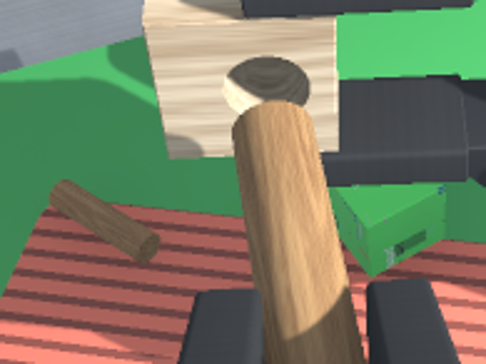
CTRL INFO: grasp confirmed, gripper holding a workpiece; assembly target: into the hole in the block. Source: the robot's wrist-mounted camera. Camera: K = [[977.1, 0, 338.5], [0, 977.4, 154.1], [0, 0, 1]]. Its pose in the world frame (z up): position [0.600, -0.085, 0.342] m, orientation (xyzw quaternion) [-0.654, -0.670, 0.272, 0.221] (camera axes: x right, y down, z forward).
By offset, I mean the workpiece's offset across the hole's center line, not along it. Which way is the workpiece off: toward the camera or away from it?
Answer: Toward the camera, 1.9 mm.
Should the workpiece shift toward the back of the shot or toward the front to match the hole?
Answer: Toward the back
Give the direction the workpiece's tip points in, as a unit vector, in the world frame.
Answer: [-0.97, -0.22, -0.01]
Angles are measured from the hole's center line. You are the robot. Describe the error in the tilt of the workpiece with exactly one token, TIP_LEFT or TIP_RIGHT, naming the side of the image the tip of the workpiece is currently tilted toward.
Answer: TIP_LEFT
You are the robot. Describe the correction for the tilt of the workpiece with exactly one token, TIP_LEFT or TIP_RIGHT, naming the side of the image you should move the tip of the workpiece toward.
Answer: TIP_RIGHT
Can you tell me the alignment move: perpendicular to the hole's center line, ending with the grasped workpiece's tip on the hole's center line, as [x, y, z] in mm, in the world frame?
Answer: [0.2, -1.0, -1.8]
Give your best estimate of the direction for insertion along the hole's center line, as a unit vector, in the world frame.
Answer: [-0.99, -0.11, -0.03]
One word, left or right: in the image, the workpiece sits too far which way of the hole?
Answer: right
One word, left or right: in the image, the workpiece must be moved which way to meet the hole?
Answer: left
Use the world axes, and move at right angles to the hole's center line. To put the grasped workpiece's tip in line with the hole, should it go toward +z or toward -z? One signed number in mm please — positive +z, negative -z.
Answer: -1.8
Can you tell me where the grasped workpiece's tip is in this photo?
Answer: (272, 130)
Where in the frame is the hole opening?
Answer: (267, 89)
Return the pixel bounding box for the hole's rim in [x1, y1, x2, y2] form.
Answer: [223, 56, 310, 120]
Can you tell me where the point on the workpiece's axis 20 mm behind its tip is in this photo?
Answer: (289, 220)
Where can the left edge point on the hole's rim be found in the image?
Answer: (223, 89)
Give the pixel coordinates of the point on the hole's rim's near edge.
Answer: (266, 56)
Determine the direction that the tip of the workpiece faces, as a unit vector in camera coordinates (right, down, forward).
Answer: [-0.18, -0.73, 0.66]
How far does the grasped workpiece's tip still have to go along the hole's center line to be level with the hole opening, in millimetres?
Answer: 12.2 mm
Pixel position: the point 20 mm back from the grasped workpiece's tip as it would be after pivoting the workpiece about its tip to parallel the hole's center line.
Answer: (274, 221)
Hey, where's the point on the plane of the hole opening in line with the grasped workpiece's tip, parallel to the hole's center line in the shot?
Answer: (271, 81)
